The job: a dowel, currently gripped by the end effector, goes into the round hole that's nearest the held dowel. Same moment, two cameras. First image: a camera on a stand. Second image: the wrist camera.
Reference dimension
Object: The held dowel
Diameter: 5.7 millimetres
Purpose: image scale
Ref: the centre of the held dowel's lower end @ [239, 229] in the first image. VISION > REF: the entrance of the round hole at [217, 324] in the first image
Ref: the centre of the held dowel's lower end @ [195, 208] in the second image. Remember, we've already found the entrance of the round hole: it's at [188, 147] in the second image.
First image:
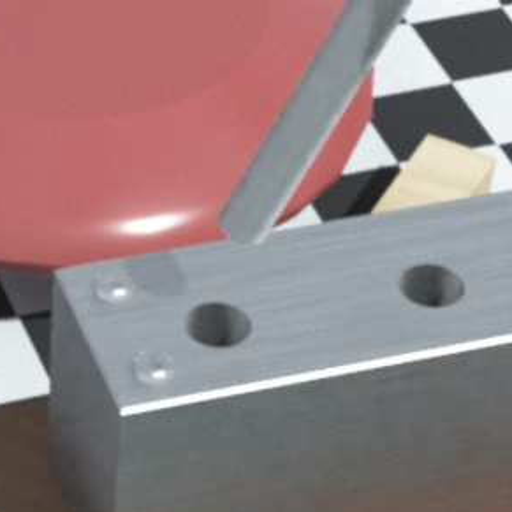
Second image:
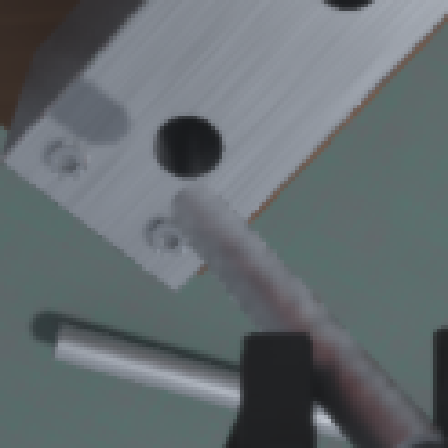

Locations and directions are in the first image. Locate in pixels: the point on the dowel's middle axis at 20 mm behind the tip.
[322, 95]
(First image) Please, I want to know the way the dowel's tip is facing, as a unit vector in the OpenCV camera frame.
[-0.37, 0.57, 0.74]
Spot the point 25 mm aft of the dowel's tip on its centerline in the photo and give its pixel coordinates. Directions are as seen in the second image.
[274, 299]
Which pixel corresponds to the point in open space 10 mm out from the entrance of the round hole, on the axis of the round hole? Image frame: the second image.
[183, 189]
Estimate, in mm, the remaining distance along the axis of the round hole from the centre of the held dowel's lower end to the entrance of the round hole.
14 mm
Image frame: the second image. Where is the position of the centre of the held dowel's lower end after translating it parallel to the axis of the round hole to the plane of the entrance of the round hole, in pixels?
[201, 146]
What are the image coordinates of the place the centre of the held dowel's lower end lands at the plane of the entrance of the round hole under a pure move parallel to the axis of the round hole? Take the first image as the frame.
[229, 329]
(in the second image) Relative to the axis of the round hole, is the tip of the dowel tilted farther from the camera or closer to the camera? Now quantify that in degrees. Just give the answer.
10° farther
